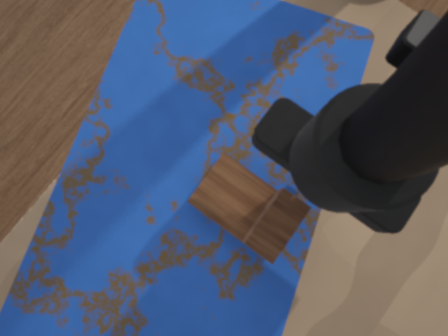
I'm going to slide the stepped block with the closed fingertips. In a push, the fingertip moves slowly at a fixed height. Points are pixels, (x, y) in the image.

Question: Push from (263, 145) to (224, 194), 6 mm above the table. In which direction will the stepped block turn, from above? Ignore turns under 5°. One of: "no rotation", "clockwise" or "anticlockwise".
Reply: anticlockwise
